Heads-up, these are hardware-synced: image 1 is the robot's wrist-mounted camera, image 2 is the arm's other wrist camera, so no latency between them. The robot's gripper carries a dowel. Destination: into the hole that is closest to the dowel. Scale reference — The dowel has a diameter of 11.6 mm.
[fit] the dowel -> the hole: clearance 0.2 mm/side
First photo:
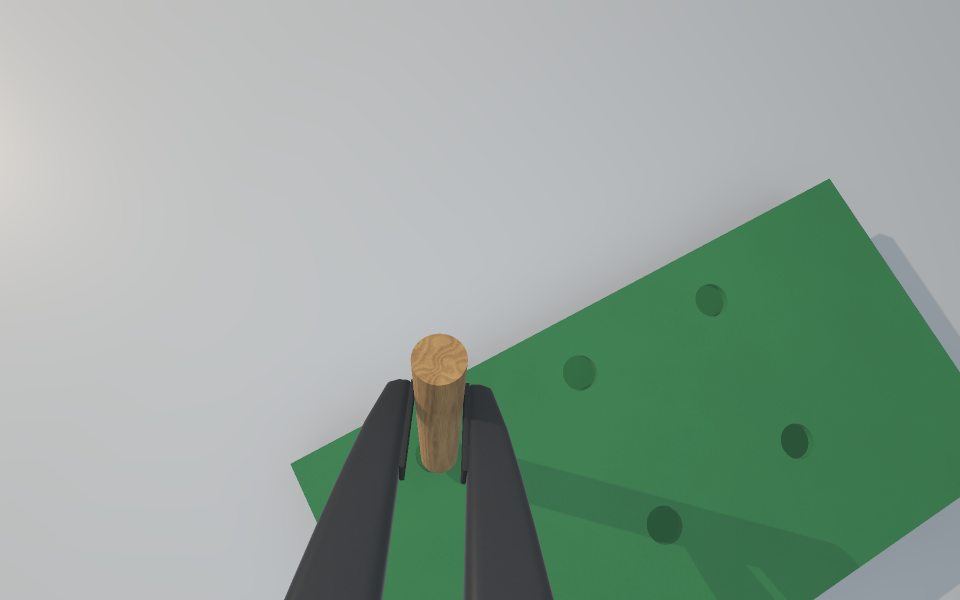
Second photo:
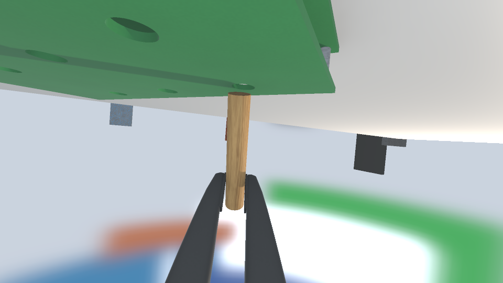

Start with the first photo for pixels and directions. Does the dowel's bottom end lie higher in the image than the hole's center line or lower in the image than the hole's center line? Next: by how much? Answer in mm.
0.0 mm
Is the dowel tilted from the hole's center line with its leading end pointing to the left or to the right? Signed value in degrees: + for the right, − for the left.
0
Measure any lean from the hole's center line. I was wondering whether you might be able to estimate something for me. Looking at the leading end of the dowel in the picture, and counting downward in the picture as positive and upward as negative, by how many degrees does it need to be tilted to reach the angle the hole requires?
-21°
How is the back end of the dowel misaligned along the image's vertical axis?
Tilted up
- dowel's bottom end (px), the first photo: (439, 454)
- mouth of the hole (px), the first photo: (434, 453)
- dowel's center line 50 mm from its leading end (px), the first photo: (439, 394)
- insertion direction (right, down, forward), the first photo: [-0.08, 0.20, 0.98]
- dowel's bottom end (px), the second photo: (239, 93)
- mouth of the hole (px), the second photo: (243, 87)
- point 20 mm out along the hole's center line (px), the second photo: (240, 126)
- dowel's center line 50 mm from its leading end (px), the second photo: (235, 178)
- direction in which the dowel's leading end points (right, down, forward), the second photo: [0.07, -0.92, -0.38]
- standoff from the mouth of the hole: 3.5 mm
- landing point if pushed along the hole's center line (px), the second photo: (240, 86)
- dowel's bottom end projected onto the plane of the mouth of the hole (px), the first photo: (439, 453)
